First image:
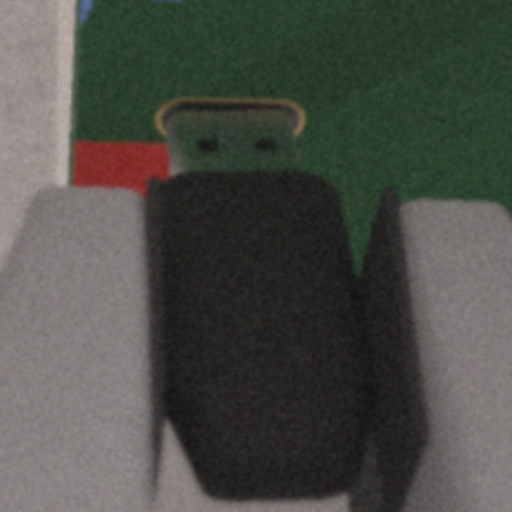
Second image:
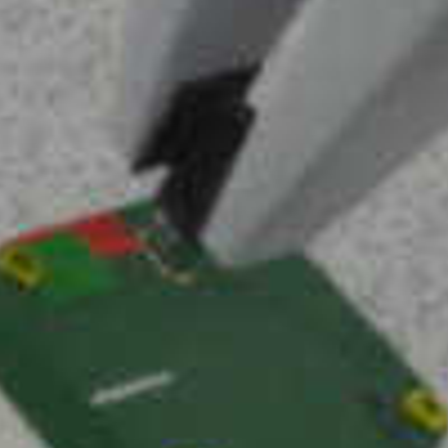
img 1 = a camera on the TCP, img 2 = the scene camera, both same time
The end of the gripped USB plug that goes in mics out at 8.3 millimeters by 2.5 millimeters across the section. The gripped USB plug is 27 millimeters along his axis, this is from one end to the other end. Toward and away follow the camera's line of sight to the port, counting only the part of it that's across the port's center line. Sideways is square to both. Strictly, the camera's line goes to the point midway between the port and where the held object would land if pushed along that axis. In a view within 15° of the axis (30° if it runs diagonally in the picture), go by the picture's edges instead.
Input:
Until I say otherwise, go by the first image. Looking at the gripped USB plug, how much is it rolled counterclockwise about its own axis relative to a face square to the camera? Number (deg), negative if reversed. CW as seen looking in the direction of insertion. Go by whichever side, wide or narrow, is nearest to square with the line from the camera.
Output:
-12
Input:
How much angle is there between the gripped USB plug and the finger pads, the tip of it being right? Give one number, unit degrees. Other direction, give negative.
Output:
-4
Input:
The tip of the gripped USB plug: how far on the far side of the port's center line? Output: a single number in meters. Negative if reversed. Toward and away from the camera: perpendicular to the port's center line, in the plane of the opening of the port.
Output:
-0.0002
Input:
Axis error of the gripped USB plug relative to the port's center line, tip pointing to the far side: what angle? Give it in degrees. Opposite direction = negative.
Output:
-1
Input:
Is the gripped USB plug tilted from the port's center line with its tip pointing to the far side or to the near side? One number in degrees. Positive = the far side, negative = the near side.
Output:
-1
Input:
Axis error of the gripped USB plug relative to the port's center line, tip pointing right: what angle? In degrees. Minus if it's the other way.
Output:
-2
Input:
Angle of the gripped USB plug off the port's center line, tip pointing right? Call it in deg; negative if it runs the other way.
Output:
-2
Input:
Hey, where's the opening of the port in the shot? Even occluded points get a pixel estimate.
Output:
[230, 120]
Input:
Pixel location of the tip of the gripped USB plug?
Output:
[228, 122]
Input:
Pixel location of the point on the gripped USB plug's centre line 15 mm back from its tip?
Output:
[254, 303]
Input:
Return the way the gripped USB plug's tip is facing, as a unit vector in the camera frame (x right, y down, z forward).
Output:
[-0.05, -0.81, 0.58]
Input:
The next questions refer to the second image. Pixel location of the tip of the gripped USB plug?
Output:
[164, 254]
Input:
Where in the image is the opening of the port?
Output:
[163, 256]
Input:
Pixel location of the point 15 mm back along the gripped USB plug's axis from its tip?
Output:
[211, 182]
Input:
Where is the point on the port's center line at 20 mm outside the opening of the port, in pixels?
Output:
[223, 156]
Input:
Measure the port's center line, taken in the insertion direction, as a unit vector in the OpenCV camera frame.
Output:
[-0.32, 0.76, 0.57]
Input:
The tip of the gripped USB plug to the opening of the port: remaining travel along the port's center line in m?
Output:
0.0003 m
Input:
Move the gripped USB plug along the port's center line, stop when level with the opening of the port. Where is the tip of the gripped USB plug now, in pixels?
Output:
[163, 255]
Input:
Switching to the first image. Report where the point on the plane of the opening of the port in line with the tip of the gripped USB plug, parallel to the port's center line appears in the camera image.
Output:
[228, 118]
